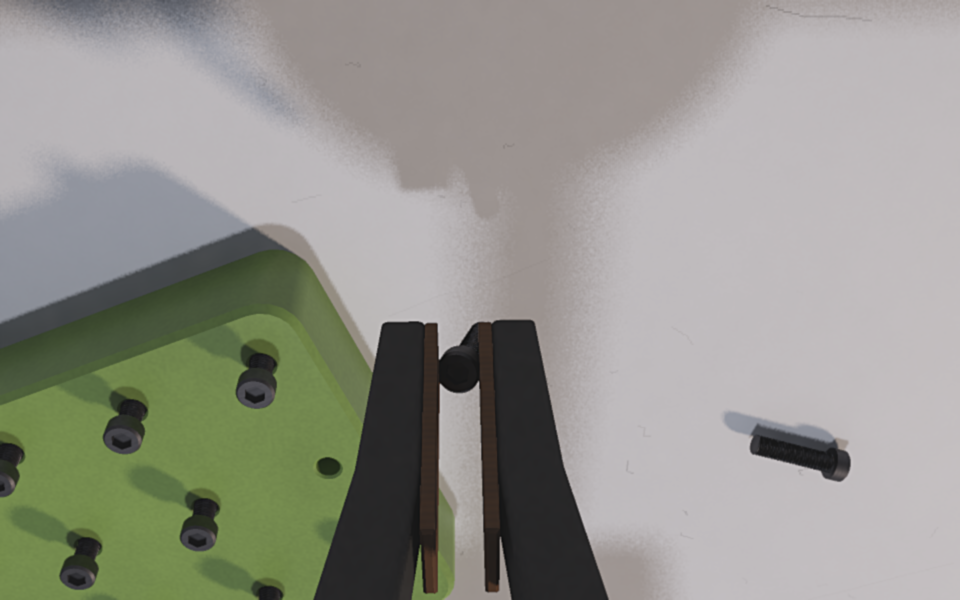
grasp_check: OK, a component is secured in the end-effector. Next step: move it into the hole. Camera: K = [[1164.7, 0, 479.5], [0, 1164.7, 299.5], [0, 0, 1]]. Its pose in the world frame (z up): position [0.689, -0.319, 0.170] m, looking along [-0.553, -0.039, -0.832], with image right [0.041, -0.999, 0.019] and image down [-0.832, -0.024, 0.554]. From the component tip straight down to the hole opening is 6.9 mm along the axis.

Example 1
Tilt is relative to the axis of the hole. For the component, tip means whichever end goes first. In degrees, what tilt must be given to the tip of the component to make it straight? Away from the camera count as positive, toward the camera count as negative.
-17°
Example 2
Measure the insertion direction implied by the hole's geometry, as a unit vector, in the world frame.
[0.00, 0.00, -1.00]
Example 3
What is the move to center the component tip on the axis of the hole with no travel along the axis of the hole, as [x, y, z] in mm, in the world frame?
[-34.2, 25.1, 0.0]
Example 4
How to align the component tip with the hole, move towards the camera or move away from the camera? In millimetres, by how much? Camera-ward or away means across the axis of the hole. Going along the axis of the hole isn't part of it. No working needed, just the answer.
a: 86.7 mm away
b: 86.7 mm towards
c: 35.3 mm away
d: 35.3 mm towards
c
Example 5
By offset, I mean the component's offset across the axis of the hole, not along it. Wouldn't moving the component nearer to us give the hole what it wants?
No
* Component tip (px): [482, 333]
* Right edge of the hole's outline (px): [340, 468]
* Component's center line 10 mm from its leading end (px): [469, 353]
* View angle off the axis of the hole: 42 deg
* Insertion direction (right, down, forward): [-0.02, -0.55, 0.83]
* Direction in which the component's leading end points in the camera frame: [0.18, -0.27, 0.95]
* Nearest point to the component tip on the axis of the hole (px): [324, 495]
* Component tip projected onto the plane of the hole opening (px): [481, 307]
